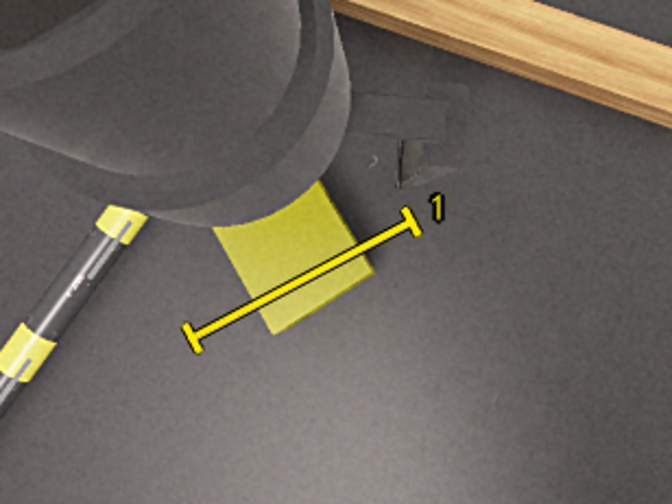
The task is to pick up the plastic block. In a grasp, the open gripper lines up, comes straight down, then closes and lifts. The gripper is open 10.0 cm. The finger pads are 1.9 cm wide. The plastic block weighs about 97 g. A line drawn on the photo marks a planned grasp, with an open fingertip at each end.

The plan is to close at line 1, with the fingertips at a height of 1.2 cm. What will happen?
It's held firmly, and lifts cleanly.
